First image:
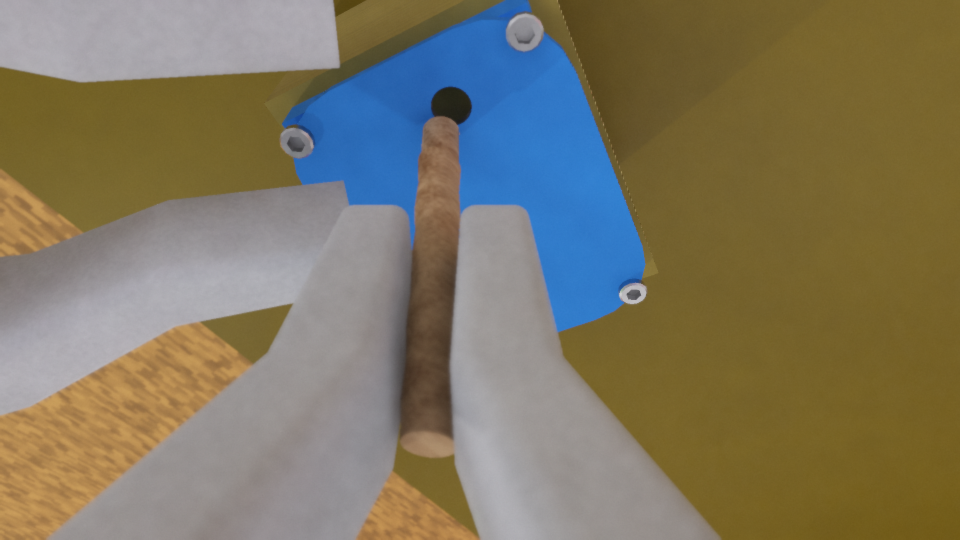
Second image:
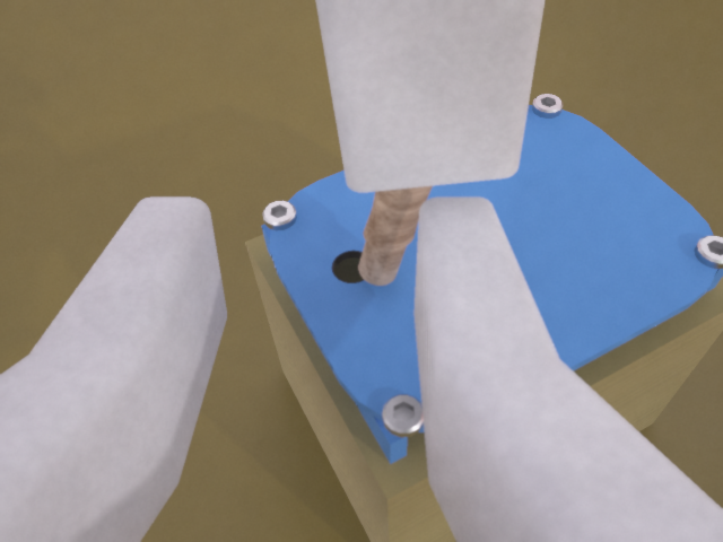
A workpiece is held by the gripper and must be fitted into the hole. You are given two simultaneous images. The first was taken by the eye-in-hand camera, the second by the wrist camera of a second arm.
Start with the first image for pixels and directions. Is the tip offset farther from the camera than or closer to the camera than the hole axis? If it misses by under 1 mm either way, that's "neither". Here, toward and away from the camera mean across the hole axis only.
Farther
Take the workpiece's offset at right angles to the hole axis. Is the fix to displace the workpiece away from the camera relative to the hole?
No
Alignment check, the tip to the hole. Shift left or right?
Right
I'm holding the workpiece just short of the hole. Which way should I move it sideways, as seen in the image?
Right.
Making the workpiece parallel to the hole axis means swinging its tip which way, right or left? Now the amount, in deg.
4° right
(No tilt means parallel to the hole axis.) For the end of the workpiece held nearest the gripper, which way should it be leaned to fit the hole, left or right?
left
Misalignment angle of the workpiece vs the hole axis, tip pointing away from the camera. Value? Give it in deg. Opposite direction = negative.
-13
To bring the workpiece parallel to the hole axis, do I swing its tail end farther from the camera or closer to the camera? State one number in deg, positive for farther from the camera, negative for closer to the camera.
-13
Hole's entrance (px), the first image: (451, 106)
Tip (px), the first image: (441, 130)
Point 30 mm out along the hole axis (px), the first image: (441, 190)
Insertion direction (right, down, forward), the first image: [0.01, -0.62, 0.79]
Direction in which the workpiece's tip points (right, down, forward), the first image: [-0.02, -0.78, 0.63]
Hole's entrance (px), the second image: (352, 266)
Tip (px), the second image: (377, 271)
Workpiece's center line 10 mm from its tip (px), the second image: (389, 233)
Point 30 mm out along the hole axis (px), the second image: (340, 137)
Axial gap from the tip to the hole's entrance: 1 mm
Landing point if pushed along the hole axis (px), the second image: (377, 274)
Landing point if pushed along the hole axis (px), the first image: (441, 128)
